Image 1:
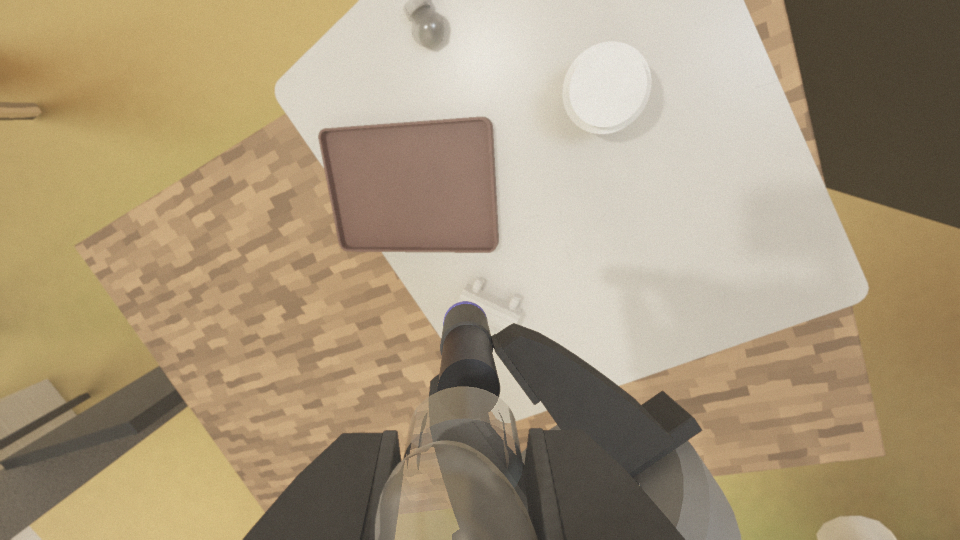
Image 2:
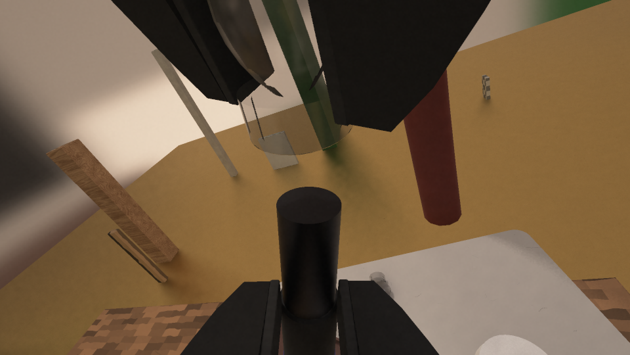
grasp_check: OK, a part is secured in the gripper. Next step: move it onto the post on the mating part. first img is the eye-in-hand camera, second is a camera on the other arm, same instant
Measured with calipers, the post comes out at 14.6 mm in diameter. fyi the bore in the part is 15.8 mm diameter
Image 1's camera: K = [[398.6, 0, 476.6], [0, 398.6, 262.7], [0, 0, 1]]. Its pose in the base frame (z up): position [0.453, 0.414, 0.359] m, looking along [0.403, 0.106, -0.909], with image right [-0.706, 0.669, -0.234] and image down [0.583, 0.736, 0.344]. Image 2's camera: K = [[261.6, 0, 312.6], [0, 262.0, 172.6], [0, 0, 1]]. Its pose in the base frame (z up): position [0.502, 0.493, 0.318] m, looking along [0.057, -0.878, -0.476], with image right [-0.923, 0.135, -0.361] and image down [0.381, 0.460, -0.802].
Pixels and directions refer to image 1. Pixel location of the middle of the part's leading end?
[463, 430]
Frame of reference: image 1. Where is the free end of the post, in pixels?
[469, 389]
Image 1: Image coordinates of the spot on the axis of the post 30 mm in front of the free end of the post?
[473, 469]
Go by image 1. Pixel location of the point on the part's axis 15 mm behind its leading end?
[462, 501]
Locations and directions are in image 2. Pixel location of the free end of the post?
[309, 203]
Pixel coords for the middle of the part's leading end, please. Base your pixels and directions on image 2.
[301, 126]
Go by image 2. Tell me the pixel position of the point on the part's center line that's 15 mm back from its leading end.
[286, 43]
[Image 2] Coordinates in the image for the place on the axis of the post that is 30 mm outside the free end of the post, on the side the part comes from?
[308, 57]
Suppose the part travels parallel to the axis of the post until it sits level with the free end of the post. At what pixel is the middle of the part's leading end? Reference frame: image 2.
[302, 201]
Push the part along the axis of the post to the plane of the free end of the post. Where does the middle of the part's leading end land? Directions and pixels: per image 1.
[462, 391]
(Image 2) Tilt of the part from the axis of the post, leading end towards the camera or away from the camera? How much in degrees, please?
10° away
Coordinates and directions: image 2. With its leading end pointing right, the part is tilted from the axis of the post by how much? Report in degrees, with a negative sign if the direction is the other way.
8
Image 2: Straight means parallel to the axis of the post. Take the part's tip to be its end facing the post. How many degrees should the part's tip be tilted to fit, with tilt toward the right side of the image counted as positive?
-8°
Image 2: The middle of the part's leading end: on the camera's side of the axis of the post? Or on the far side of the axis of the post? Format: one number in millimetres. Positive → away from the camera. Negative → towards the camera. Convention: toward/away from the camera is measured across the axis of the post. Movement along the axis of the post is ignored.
0.6
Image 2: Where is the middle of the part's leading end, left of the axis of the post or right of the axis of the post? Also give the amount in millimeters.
1.5 mm left
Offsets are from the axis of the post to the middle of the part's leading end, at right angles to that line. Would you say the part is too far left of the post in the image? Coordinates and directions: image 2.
Yes
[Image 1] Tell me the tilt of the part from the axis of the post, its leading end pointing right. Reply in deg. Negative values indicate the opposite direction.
1
